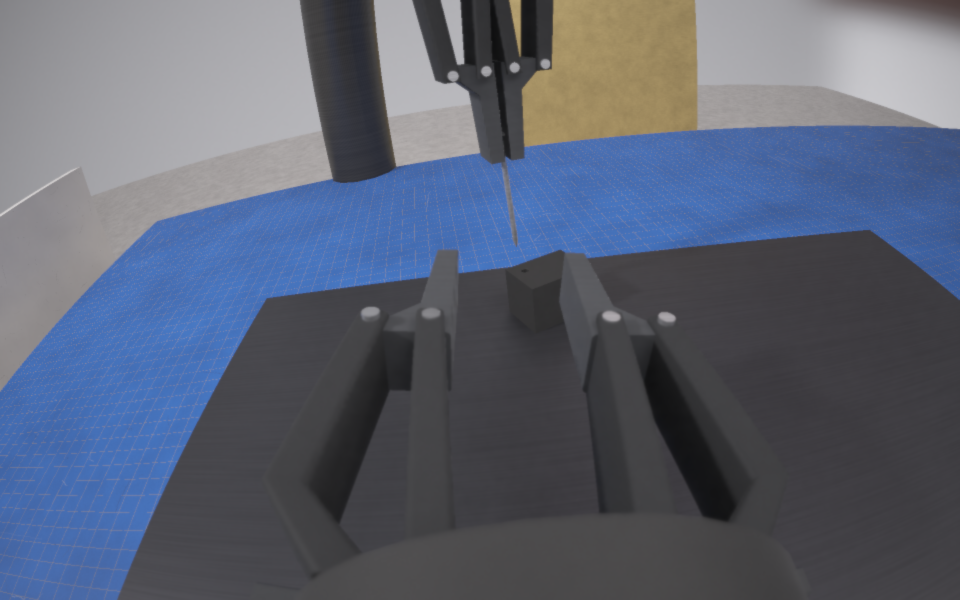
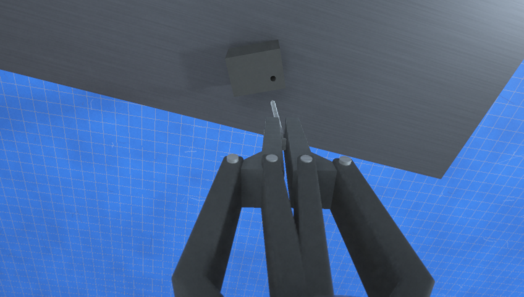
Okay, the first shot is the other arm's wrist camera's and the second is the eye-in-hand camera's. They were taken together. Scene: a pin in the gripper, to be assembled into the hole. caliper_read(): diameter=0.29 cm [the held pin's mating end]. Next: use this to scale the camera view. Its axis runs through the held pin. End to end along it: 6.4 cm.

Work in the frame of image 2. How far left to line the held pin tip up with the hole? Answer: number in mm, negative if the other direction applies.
-2
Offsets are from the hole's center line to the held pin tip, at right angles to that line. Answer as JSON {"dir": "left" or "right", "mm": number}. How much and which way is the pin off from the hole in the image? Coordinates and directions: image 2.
{"dir": "left", "mm": 2}
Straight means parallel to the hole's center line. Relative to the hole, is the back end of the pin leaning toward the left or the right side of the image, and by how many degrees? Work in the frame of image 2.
Toward the right side, 4 degrees
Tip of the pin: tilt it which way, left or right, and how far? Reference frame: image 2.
4° to the right
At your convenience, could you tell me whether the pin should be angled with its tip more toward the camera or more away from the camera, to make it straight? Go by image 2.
Toward
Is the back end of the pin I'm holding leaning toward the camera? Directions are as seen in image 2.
Yes.
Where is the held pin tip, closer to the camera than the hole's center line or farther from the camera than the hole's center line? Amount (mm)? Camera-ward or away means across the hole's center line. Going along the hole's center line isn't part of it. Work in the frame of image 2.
Farther, 12 mm
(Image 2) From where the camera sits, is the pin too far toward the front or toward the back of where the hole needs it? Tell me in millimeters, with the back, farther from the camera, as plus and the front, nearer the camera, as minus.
+12 mm
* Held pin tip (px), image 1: (516,246)
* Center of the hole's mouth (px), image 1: (525,270)
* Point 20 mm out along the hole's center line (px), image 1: (521,235)
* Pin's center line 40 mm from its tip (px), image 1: (506,177)
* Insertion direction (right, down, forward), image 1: [0.12, 0.85, 0.52]
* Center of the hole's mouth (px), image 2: (273,78)
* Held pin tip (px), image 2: (272,100)
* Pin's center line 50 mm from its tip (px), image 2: (280,132)
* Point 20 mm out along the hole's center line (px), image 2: (273,89)
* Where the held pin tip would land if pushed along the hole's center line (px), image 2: (271,95)
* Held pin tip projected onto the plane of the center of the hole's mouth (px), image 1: (517,260)
